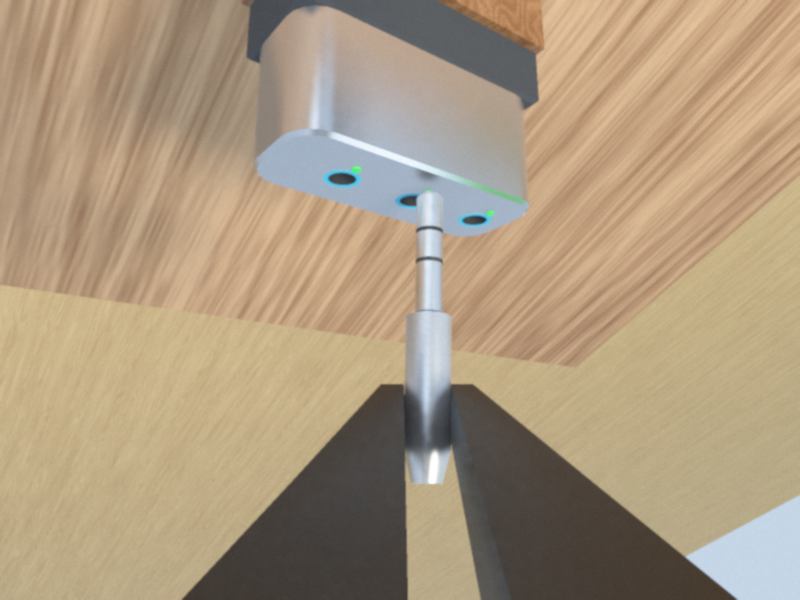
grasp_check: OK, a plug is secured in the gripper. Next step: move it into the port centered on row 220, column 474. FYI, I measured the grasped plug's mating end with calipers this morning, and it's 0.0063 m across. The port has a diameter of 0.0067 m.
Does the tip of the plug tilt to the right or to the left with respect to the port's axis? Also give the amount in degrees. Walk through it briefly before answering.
Tip at (429, 195)
50 mm back along its center line: (427, 405)
If it were straight, that would be at (432, 406)
The difference has a component of 5.2 px to the left
At about 4.59 px/mm, that's 5.2 / 4.59 = 1.1 mm
Its tail end leans asin(1.1 / 50) = 1° that way, so its tip points to the right
=> 1° right

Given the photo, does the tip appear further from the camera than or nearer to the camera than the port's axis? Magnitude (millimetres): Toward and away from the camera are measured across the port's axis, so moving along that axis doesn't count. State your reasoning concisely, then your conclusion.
Tip at (429, 195), port at (474, 220)
Gap along the axis ≈ 2.6 mm
Pushed straight in, it lands at (429, 185)
Its miss has a component of 35.9 px nearer to the camera
Scale that way ≈ 1.63 px/mm
Offset = 35.9 / 1.63 = 22.0 mm
=> 22.0 mm nearer

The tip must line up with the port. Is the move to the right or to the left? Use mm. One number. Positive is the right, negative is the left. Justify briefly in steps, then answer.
Tip at (429, 195), port at (474, 220)
Gap along the axis ≈ 2.6 mm
Pushed straight in, it lands at (429, 185)
Its miss has a component of 43.6 px to the left
Scale that way ≈ 3.95 px/mm
Offset = 43.6 / 3.95 = 11.0 mm
=> 11.0

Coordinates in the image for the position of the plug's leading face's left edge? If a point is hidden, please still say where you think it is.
(420, 195)

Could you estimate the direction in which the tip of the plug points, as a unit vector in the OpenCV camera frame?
[0.02, -0.96, 0.28]

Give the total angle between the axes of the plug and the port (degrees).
1
